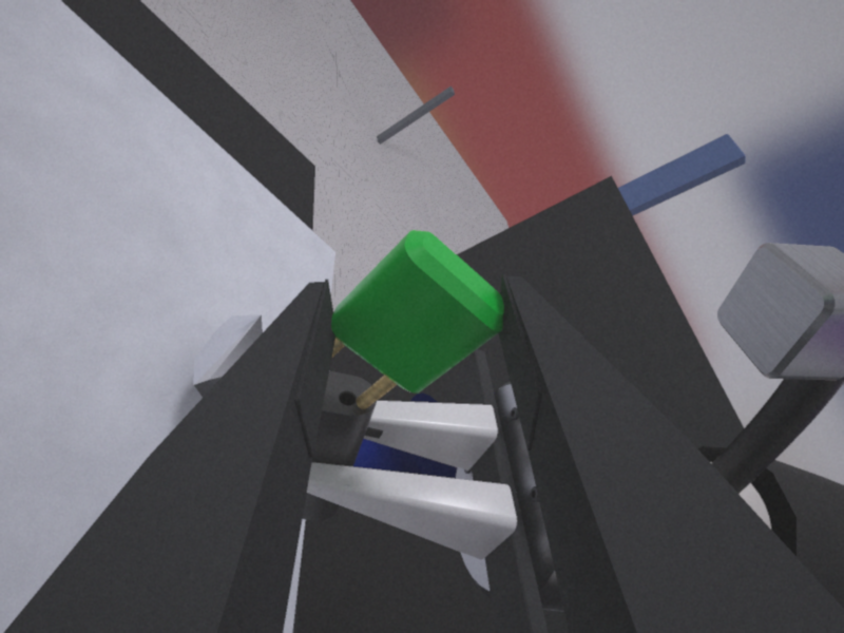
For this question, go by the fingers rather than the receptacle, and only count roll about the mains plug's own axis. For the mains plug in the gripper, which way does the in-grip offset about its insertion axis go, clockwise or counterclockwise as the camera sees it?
clockwise

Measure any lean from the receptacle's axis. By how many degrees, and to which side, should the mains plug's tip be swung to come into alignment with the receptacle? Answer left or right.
24 degrees, right

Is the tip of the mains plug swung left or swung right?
It's swung left.

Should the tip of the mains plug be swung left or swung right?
It should be swung right.

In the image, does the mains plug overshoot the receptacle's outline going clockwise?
Yes.

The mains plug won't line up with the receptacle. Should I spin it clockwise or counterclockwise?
Spin it 11° counterclockwise.

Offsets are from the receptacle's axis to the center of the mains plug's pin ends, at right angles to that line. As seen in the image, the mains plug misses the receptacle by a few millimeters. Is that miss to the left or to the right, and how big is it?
To the right, 5 mm

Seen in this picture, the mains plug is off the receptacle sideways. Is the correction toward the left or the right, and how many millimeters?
Toward the left, 5 mm
